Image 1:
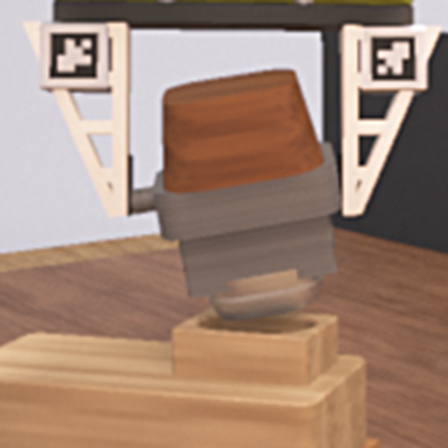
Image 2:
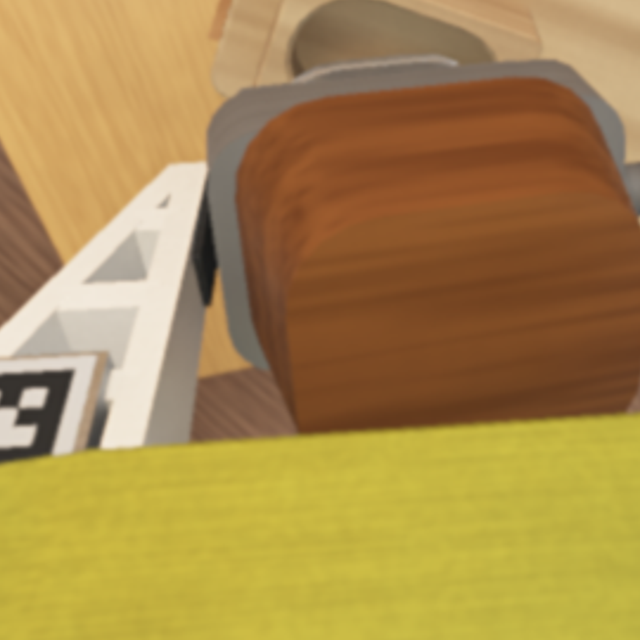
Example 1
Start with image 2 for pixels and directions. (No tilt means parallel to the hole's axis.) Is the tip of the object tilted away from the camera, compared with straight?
Yes

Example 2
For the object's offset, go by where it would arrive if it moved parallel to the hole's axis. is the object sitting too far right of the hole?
no

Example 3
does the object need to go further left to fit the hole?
no

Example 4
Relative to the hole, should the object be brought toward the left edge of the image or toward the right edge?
It should be brought toward the right edge.

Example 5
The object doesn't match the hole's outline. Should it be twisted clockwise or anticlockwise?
clockwise

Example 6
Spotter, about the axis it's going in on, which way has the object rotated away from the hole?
Counterclockwise

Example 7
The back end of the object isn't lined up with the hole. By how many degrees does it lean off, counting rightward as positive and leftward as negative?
+9°

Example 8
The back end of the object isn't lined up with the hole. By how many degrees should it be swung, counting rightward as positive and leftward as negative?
-9°

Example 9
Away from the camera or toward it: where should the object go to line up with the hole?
Toward it

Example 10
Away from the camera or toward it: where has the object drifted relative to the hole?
Away from it
